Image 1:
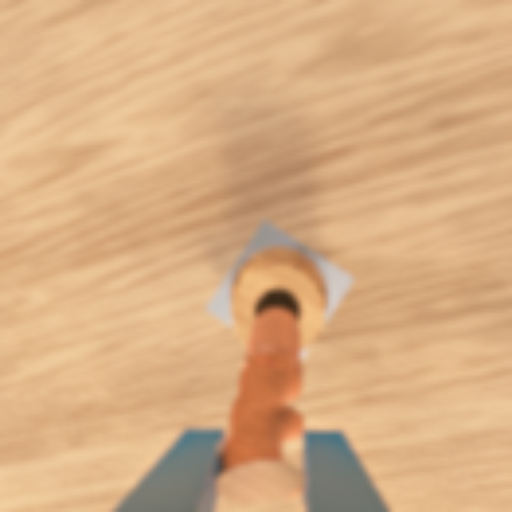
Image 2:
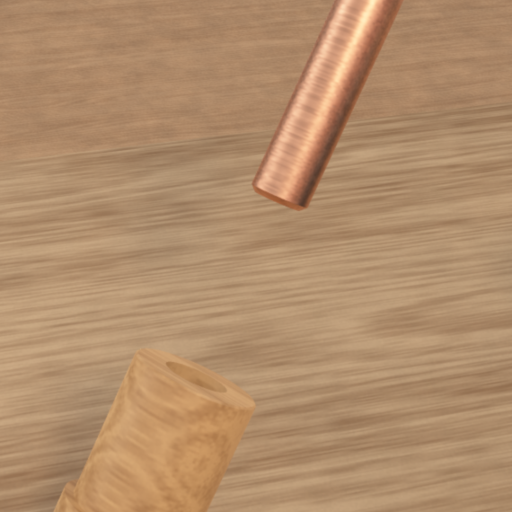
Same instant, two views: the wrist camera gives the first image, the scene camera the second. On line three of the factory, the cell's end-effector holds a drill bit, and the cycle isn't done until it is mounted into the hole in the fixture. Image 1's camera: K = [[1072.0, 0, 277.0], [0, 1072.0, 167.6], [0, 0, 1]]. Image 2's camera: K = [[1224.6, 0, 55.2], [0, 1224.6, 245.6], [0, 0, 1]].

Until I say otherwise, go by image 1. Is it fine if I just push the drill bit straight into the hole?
Yes. It's lined up and straight, so slide it straight in.
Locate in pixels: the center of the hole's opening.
[277, 311]
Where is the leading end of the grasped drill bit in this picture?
[275, 332]
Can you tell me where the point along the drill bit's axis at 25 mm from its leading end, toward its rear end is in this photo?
[274, 350]
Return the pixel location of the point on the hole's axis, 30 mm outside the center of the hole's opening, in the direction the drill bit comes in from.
[276, 327]
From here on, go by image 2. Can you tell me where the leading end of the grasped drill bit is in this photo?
[276, 201]
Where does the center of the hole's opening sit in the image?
[196, 376]
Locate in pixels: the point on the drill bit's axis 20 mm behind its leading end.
[320, 105]
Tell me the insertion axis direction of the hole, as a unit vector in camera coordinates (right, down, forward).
[-0.39, 0.91, 0.16]
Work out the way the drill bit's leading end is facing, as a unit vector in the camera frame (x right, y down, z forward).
[-0.39, 0.91, 0.16]
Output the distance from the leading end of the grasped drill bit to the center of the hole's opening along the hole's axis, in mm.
38.2
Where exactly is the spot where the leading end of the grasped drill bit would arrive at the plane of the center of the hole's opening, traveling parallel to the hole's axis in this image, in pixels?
[196, 377]
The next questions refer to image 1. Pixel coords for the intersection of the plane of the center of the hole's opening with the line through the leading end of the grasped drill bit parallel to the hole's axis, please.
[278, 311]
